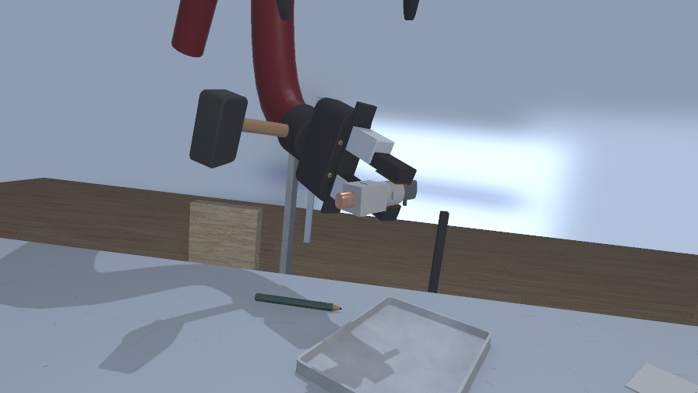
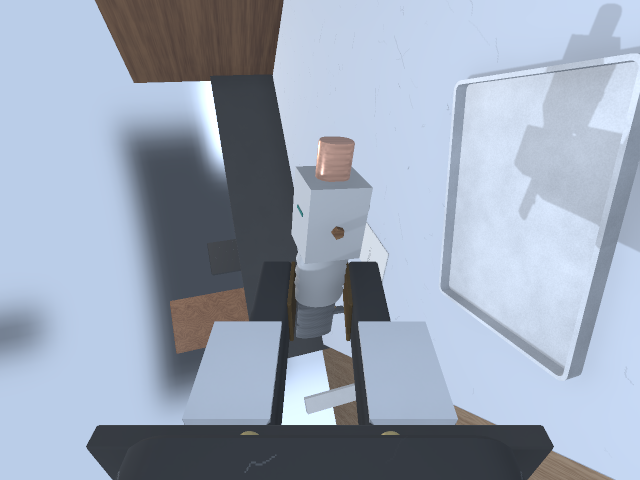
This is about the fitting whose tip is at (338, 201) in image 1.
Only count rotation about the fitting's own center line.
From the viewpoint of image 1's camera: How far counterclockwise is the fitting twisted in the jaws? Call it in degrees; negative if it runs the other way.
17
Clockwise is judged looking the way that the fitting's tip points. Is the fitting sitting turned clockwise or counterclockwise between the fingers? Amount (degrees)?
Clockwise, 17°
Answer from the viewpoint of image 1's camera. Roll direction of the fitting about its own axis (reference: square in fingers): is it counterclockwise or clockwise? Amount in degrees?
Counterclockwise, 17°
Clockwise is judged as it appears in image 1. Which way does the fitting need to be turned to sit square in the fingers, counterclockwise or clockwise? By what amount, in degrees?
Clockwise, 17°
